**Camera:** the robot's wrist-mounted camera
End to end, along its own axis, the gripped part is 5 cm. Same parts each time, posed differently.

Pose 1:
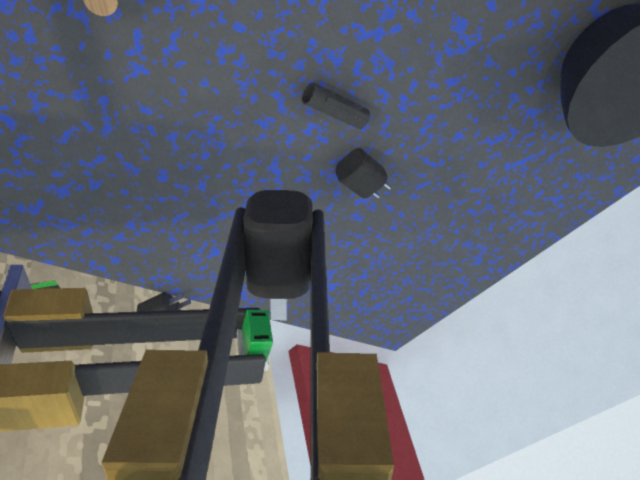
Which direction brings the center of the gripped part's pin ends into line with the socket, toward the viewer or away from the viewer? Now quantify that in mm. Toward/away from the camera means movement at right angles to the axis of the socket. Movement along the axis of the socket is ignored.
away, 6.9 mm
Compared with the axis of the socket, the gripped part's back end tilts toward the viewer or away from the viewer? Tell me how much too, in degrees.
away, 11 degrees
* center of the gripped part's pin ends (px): [279, 309]

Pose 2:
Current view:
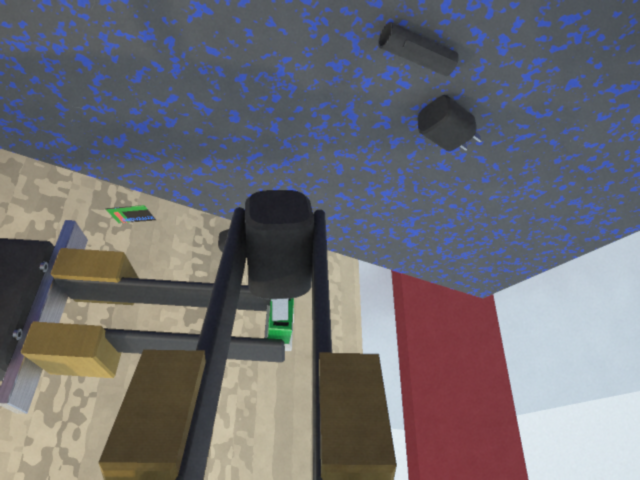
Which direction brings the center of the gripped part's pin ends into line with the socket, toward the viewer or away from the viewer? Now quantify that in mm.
away, 6.1 mm
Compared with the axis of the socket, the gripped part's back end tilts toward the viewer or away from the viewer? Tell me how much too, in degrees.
away, 26 degrees
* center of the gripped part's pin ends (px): [279, 309]

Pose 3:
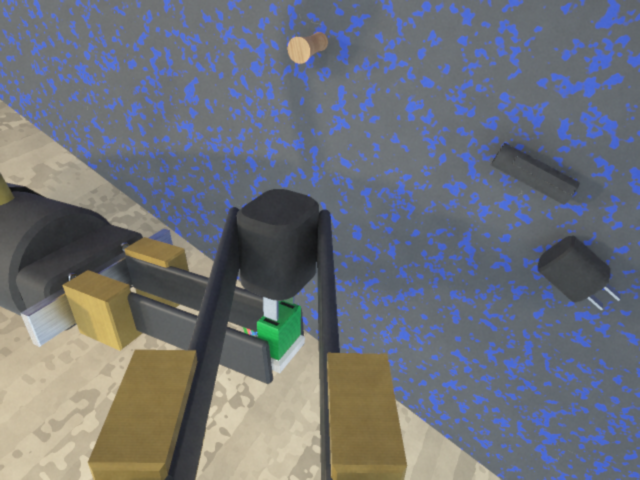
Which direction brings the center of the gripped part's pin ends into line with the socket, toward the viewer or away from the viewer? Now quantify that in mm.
0.0 mm
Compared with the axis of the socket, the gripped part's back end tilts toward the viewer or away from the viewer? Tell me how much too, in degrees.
0 degrees
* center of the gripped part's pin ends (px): [279, 309]

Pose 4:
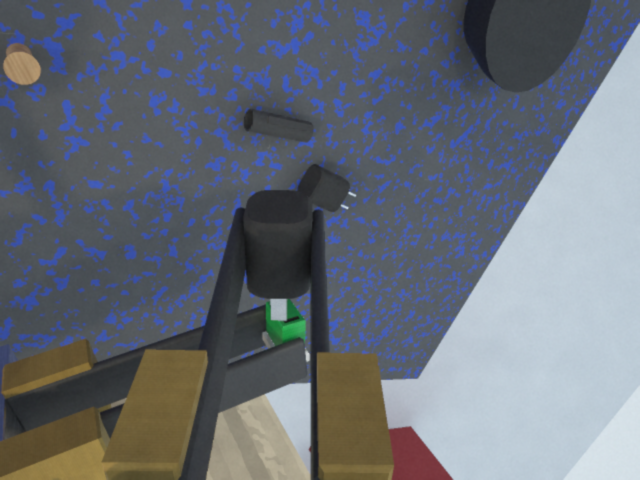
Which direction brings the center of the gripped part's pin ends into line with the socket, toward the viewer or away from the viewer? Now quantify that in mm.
away, 1.0 mm
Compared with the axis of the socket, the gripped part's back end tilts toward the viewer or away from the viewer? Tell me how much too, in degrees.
0 degrees
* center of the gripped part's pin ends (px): [279, 309]

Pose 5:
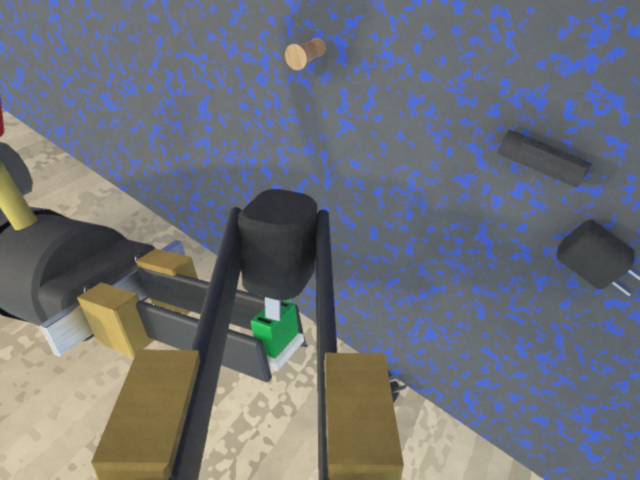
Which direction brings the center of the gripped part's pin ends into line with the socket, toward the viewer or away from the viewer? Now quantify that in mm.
away, 3.8 mm
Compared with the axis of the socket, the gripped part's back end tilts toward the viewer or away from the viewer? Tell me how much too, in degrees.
toward, 2 degrees
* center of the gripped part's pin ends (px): [279, 309]

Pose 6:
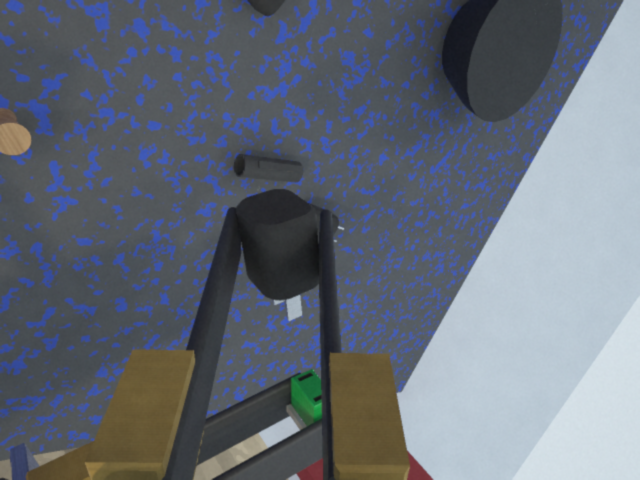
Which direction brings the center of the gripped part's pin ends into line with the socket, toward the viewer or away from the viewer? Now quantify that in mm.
toward, 16.6 mm
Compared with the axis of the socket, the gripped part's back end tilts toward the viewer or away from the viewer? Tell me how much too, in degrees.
away, 1 degree
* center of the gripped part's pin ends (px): [287, 309]

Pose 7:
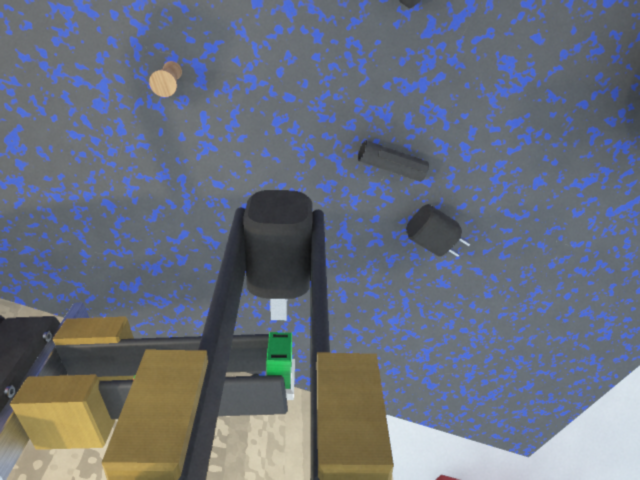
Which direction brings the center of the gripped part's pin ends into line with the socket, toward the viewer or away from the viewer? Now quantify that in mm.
0.0 mm
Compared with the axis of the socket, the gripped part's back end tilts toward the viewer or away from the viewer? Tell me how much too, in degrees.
0 degrees
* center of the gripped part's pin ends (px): [279, 309]

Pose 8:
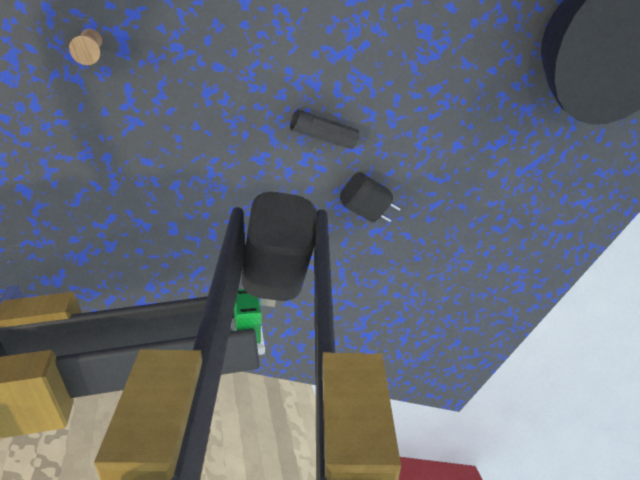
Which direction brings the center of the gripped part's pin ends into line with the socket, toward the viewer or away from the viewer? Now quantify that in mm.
toward, 1.0 mm
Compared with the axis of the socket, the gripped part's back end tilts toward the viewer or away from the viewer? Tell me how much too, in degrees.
toward, 20 degrees
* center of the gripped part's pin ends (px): [268, 292]
